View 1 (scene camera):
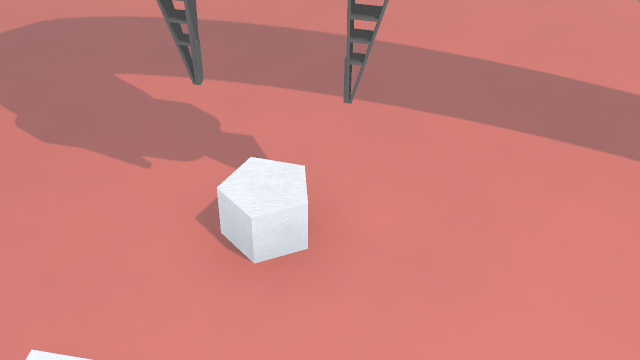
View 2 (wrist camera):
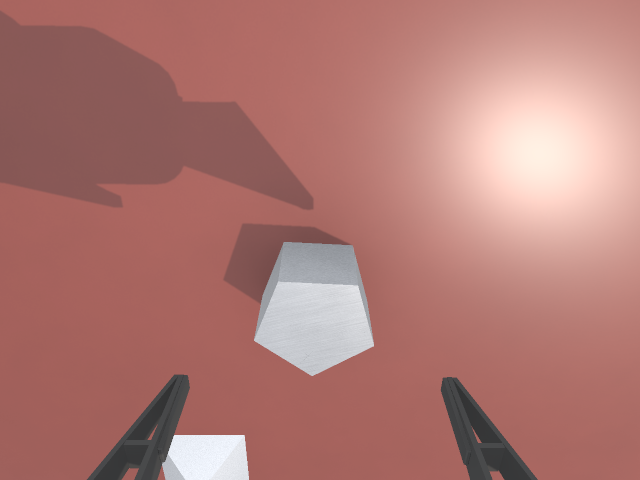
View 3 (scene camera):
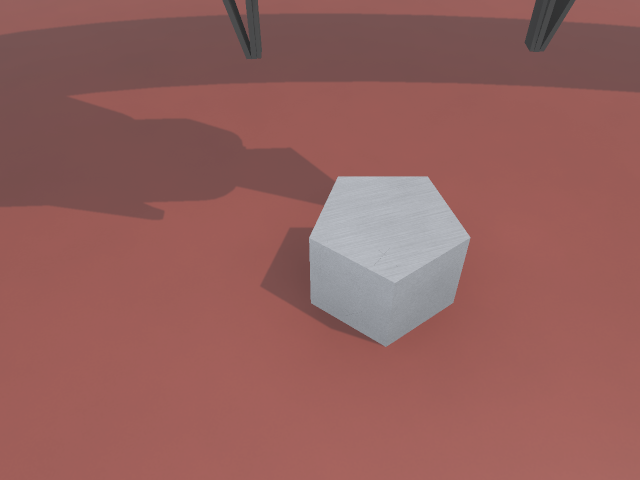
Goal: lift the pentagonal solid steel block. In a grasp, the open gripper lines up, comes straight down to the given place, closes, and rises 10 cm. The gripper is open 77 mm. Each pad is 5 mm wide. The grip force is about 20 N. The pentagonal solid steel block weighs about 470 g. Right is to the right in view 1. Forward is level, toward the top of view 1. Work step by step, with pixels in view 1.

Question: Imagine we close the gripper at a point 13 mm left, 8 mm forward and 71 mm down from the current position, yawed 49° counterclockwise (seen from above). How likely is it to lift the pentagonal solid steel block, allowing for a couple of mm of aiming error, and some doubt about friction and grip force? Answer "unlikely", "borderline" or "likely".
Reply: Open fingertips: (199, 210) and (307, 159)
Their height above the table: 13 mm
Way in: clear.
The fingers overlap it by 21 mm from their tips.
They only catch its edge, so the first finger pushes it aside.
Answer: unlikely
